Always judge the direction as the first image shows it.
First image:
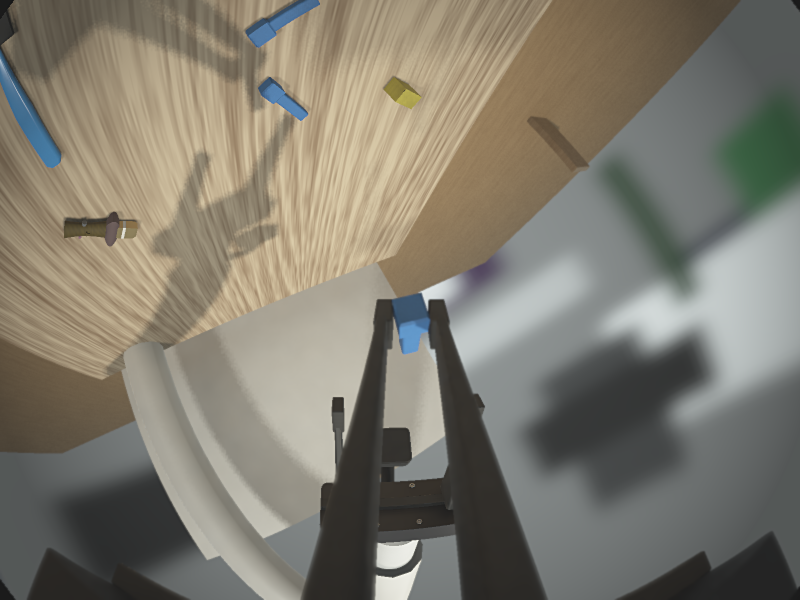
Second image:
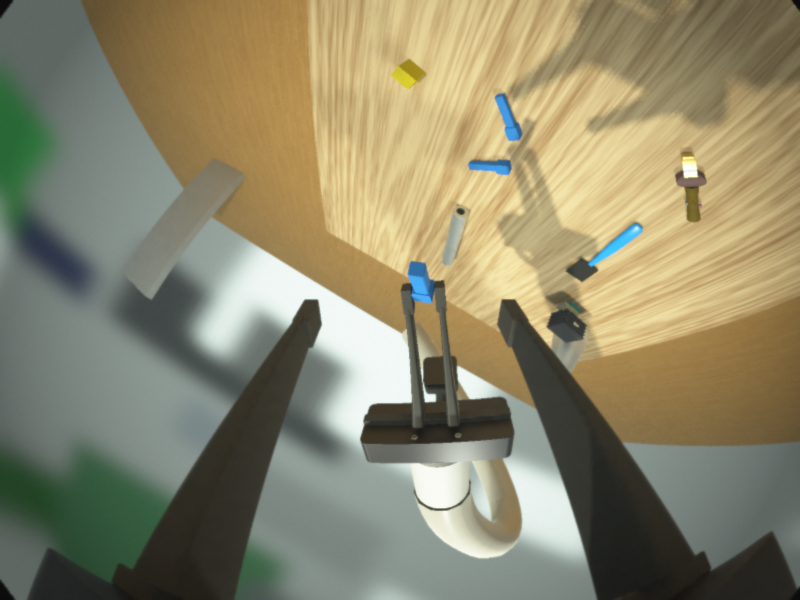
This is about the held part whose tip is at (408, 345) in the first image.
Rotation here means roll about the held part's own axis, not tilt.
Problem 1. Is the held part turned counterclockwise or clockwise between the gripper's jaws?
Counterclockwise
